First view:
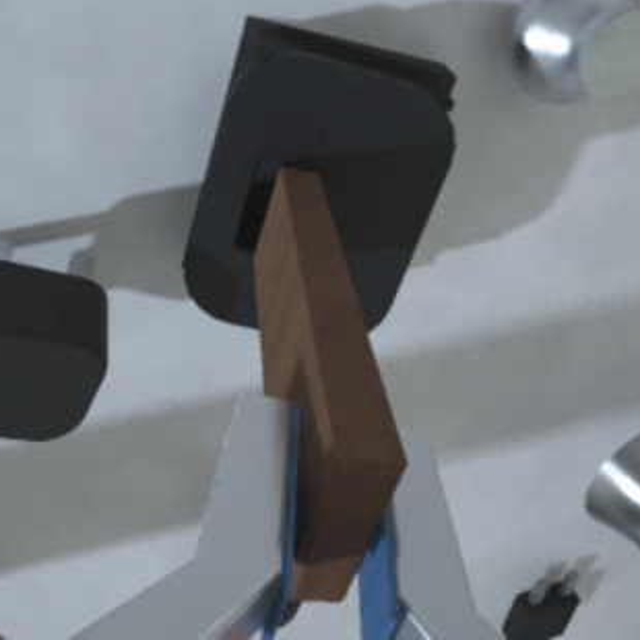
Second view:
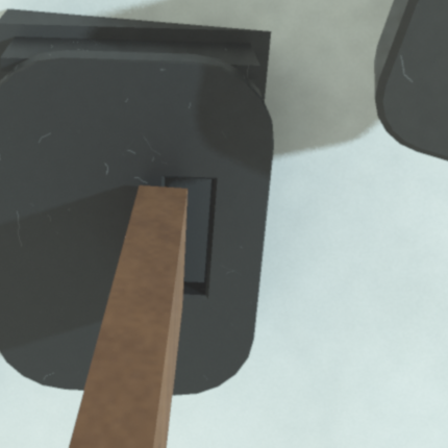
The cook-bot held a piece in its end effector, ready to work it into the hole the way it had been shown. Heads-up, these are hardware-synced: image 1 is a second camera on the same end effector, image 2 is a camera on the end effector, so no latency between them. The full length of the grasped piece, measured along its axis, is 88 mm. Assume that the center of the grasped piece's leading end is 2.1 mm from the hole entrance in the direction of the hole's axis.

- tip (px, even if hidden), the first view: (284,215)
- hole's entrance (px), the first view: (265,207)
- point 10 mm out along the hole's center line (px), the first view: (264,226)
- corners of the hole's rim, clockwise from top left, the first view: (260,155), (299,165), (270,256), (233,248)
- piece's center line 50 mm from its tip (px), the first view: (308,347)
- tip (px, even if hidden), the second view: (161,244)
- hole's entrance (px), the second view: (185,239)
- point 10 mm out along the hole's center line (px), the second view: (187,263)
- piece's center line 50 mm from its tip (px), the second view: (133,403)
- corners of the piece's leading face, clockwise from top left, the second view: (145,188), (181,191), (177,297), (143,294)
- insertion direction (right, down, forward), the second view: [0.06, -0.37, 0.93]
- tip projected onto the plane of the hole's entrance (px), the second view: (161,239)
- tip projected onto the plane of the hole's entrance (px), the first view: (284,211)

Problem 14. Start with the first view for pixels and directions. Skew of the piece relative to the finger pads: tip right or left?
left

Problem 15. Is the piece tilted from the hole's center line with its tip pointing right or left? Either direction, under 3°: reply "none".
left

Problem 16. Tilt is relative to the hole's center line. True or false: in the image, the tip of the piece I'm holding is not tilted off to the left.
False

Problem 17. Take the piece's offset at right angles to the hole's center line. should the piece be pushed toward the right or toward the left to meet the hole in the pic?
toward the left

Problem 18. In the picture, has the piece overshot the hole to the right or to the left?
It has overshot to the right.

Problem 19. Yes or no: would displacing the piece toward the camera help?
Yes

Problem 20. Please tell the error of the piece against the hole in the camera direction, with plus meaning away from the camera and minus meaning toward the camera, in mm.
+1.0 mm

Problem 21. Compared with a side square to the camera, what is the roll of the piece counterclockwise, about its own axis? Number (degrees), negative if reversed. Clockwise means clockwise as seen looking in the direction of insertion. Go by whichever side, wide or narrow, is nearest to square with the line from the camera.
-24

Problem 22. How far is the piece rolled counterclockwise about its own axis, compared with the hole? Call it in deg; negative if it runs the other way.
+1

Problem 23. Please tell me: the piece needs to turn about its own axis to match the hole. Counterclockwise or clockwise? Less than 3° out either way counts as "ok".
ok

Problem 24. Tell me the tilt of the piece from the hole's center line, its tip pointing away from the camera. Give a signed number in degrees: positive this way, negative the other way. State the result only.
-1

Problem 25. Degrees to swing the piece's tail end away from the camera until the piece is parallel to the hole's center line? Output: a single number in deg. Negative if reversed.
-1

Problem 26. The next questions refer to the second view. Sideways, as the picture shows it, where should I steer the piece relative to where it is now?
Further right
